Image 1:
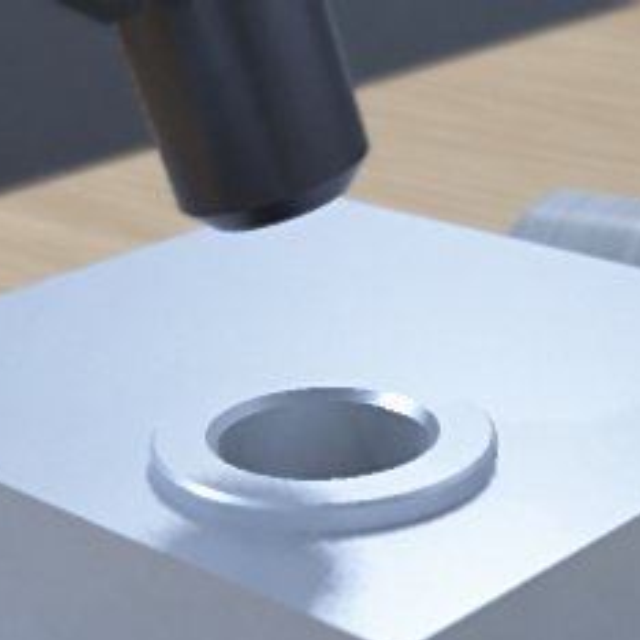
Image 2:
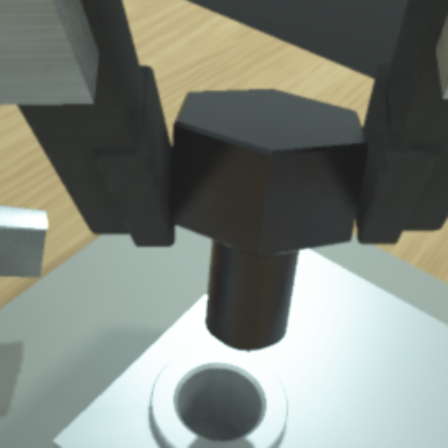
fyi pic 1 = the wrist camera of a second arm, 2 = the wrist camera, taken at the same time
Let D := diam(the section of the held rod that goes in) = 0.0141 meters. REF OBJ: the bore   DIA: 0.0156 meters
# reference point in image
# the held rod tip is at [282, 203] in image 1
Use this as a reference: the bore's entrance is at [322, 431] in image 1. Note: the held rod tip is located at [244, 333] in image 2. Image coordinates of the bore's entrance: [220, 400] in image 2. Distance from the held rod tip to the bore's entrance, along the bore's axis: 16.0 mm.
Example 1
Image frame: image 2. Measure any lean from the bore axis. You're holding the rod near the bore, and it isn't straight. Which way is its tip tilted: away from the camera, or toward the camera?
toward
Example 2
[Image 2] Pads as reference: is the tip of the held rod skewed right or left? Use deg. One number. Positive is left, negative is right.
7
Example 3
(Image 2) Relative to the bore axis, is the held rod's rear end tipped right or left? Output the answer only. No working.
left
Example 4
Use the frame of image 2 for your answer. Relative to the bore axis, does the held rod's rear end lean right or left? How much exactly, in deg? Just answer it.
3° left
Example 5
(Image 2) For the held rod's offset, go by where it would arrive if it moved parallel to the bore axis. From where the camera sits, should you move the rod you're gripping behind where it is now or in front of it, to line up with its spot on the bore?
In front
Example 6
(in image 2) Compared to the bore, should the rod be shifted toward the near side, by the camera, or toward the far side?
Toward the near side, 3 mm.
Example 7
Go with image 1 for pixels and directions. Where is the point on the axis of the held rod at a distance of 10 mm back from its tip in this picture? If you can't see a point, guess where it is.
[237, 63]
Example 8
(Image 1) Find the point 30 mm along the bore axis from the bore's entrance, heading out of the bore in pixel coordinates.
[307, 3]
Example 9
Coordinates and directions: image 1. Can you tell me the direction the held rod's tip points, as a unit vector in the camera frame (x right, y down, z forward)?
[0.30, 0.84, 0.45]
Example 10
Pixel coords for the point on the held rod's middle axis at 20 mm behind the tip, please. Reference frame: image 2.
[257, 229]
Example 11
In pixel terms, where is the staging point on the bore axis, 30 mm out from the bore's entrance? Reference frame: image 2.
[240, 288]
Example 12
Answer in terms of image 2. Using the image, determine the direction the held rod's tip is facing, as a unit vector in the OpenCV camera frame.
[-0.11, 0.89, 0.45]
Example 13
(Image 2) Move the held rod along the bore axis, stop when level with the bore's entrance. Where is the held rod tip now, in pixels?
[233, 388]
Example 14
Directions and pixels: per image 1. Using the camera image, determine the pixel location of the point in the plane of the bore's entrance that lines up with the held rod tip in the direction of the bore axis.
[291, 417]
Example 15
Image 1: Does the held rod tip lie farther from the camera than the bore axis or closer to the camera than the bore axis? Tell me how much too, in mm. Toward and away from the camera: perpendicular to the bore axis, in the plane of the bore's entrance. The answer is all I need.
3 mm farther
